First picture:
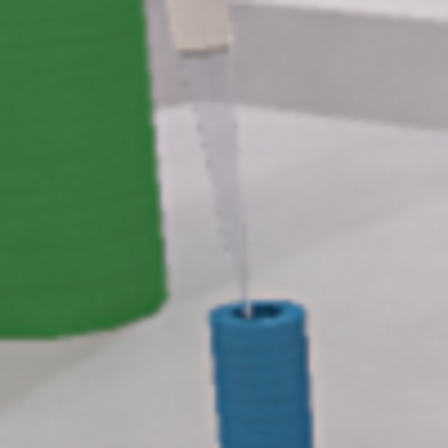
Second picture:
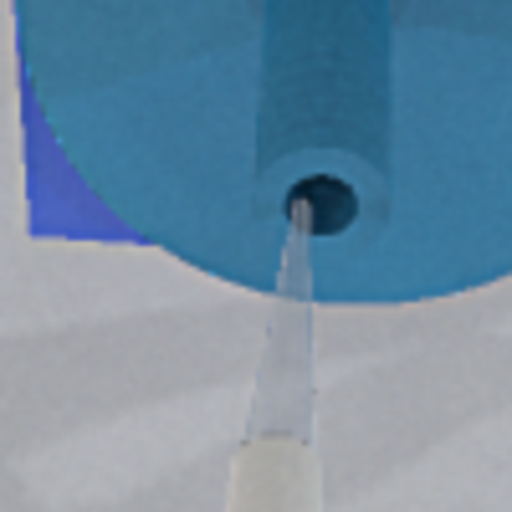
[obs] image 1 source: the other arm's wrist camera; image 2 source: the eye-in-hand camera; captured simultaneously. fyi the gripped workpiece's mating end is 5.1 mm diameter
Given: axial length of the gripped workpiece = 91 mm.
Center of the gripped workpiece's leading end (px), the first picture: (248, 313)
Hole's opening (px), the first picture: (257, 312)
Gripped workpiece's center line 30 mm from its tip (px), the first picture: (202, 35)
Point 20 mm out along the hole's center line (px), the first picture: (245, 130)
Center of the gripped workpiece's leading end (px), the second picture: (301, 205)
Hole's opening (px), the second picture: (321, 206)
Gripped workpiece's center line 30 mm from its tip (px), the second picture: (276, 483)
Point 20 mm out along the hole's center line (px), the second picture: (315, 401)
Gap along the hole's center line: 0 mm
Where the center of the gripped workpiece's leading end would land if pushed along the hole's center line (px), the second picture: (302, 203)
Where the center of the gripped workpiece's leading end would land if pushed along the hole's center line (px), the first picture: (248, 315)
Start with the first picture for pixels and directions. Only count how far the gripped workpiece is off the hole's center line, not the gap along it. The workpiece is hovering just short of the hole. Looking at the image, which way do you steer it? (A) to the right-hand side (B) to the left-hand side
A
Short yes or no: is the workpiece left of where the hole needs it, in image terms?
Yes
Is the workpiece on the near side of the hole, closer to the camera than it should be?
Yes
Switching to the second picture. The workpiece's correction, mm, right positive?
1 mm
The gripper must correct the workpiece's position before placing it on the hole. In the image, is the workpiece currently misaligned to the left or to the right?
To the left
